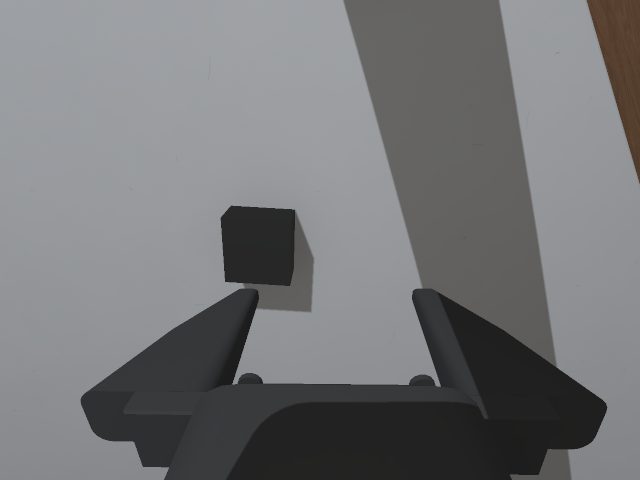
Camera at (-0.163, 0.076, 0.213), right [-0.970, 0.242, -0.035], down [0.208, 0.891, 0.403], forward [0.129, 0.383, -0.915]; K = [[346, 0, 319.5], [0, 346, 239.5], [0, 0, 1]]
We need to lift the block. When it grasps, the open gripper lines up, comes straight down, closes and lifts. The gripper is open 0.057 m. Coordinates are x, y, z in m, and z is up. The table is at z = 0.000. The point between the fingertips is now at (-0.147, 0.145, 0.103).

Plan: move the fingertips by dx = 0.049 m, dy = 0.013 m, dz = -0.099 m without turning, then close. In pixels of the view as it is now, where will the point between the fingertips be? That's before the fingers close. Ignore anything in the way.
(267, 244)

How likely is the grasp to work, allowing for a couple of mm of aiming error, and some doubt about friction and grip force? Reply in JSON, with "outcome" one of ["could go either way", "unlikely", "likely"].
{"outcome": "likely"}
